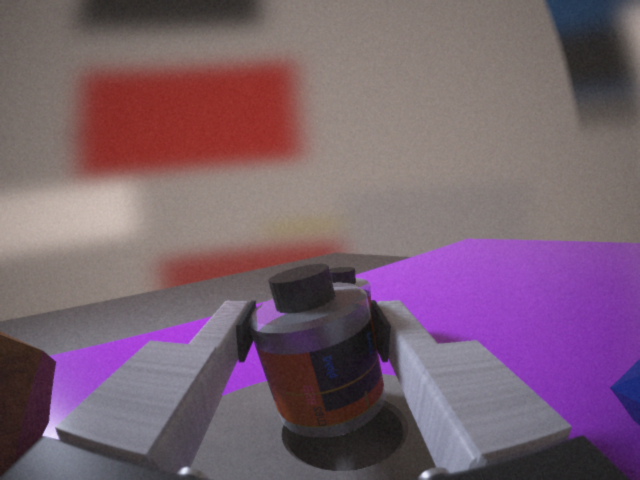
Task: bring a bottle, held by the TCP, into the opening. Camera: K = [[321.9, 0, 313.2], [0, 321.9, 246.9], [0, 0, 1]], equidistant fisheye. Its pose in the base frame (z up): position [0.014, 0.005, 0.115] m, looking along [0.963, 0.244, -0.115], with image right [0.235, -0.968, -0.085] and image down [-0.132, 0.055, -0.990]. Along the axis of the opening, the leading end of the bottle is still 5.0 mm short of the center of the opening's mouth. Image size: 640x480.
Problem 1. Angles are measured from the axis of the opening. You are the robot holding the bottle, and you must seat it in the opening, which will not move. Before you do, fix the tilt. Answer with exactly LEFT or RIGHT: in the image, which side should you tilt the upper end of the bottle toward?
RIGHT
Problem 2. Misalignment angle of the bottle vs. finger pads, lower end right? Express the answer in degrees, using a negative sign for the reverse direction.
13.3
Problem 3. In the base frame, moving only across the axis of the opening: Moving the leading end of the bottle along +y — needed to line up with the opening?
no
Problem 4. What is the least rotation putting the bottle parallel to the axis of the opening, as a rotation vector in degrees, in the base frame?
[8, 4, 0]
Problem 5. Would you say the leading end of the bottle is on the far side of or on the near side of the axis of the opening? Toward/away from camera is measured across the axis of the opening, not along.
far side
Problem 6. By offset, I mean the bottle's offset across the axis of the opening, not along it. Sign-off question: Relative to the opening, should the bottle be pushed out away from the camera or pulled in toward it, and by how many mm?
In toward the camera, 11.3 mm
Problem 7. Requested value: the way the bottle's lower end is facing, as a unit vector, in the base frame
[0.06, -0.14, -0.99]
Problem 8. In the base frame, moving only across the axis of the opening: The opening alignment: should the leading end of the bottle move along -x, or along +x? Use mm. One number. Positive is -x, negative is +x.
10.1
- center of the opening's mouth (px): (344, 427)
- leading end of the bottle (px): (332, 404)
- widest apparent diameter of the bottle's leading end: 98 px
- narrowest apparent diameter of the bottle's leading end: 56 px
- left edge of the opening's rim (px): (286, 430)
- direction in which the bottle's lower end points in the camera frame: [0.23, 0.96, 0.14]
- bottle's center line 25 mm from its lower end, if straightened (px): (329, 357)
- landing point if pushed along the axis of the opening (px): (333, 413)
